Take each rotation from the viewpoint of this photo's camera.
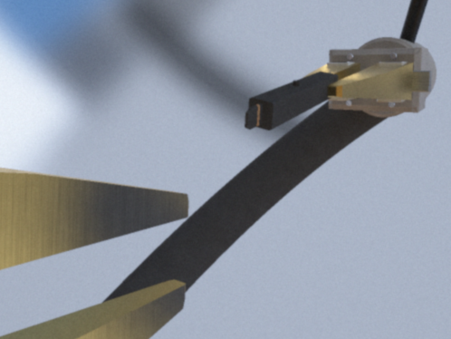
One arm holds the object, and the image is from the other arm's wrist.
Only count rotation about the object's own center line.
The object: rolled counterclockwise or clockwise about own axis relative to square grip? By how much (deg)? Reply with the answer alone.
Clockwise, 10°
